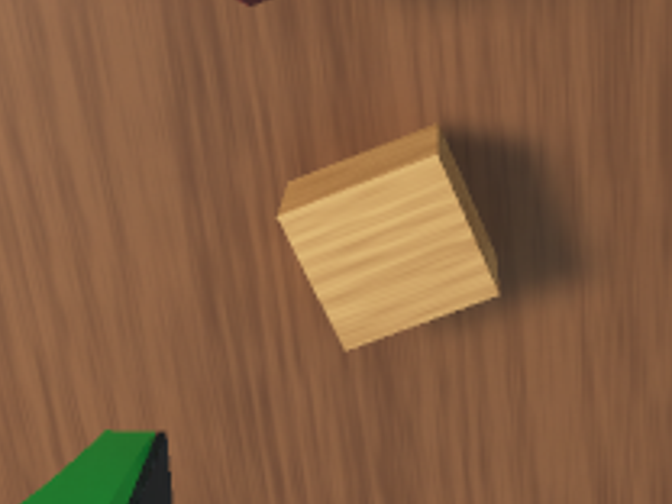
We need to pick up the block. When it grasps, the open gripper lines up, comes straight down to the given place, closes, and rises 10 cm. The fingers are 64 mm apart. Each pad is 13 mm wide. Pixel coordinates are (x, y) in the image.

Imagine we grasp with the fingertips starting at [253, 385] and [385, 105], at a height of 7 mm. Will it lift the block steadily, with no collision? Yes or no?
No
